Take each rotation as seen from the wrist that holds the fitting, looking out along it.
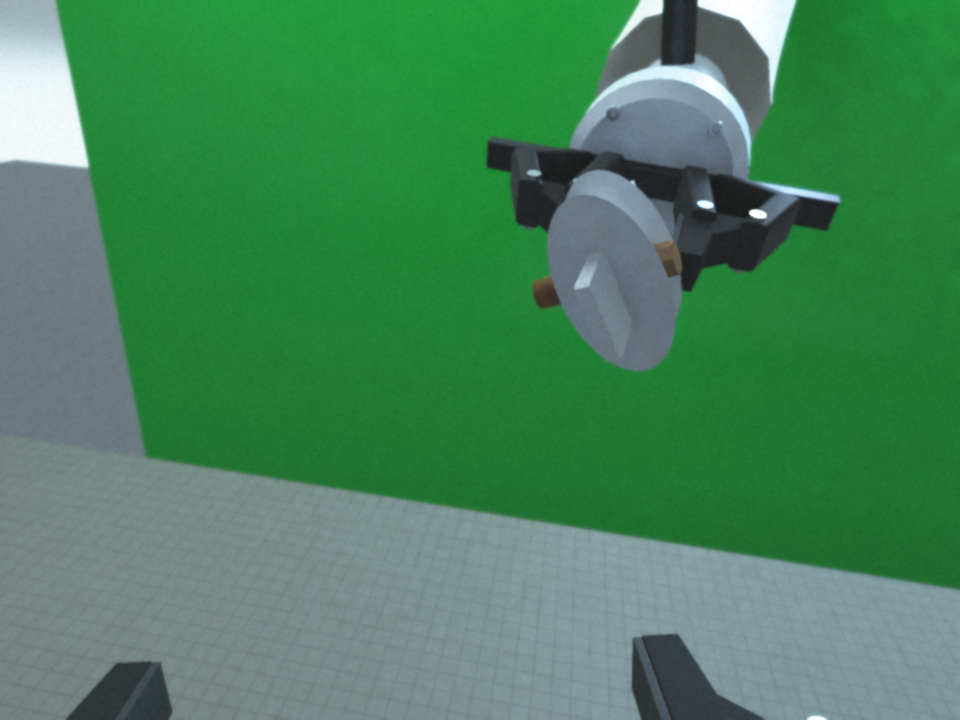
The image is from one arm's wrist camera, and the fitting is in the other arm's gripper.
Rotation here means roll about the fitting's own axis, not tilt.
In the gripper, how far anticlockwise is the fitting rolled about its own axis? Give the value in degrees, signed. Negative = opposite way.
-30

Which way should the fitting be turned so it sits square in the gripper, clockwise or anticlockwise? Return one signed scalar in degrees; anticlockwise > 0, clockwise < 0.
30
